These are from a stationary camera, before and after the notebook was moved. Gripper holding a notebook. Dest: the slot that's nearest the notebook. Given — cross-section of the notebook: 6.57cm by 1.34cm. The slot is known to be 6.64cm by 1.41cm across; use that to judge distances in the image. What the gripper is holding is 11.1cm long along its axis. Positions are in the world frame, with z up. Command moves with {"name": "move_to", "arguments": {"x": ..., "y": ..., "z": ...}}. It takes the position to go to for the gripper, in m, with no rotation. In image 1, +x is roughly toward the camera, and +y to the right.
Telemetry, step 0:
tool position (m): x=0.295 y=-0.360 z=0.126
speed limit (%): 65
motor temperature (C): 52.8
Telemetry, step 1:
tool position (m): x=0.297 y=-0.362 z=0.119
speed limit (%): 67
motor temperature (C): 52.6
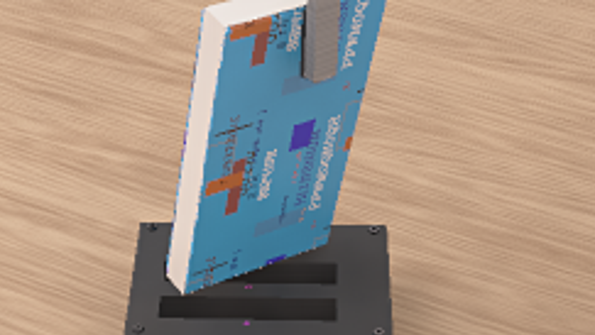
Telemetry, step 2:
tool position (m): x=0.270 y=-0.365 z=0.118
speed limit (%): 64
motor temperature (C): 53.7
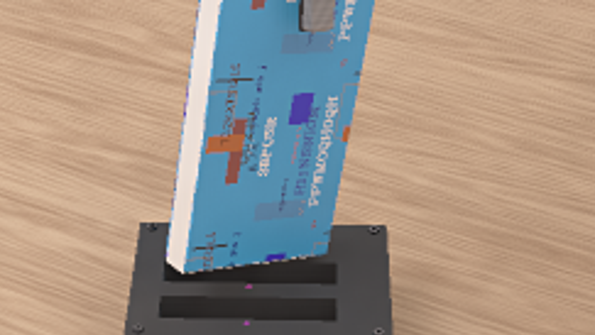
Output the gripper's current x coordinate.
0.270 m
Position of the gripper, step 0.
x=0.295 y=-0.360 z=0.126
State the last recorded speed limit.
64%
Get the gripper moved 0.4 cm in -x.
{"name": "move_to", "arguments": {"x": 0.266, "y": -0.365, "z": 0.118}}
